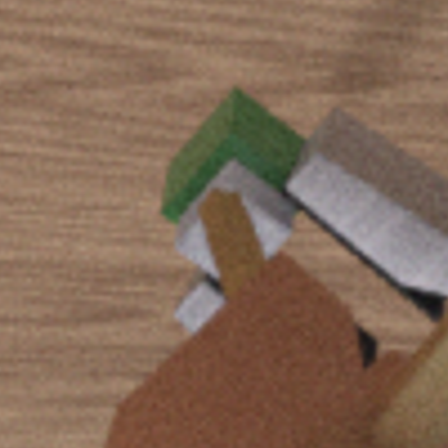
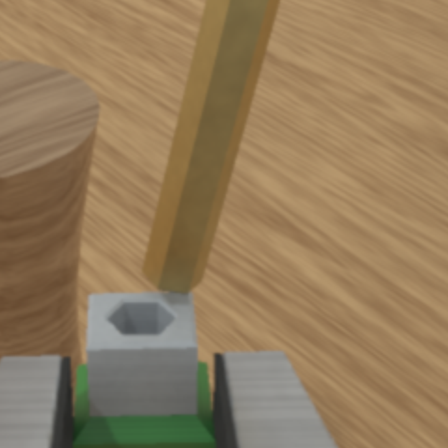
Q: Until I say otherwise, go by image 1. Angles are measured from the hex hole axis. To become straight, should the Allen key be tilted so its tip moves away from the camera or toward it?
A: It should be tilted so its tip moves toward the camera.
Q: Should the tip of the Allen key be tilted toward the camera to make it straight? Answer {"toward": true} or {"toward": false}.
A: {"toward": true}
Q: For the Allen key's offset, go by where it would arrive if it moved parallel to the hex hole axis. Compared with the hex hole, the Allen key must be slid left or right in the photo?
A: Right
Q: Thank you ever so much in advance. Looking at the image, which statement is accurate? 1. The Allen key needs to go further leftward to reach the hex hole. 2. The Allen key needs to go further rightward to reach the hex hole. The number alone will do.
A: 2
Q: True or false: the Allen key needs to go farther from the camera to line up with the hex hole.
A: True
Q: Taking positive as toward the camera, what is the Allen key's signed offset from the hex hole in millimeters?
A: +4 mm
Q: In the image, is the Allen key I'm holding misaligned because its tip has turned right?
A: No
